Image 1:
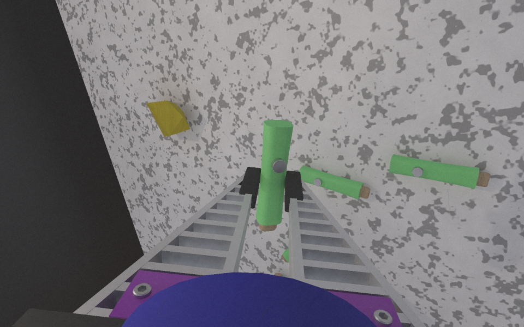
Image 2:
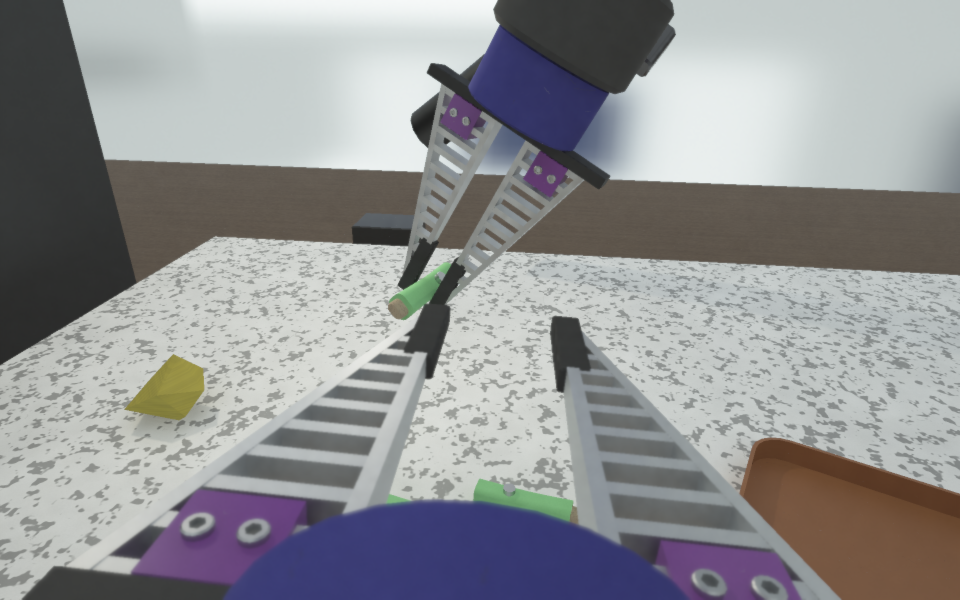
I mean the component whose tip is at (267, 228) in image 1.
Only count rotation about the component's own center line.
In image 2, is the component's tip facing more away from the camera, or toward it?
toward
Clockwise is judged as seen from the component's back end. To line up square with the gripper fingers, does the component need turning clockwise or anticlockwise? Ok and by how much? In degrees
18° clockwise
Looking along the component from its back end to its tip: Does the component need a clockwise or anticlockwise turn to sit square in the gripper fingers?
clockwise
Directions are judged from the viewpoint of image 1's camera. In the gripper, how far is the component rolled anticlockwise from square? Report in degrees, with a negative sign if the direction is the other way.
+18
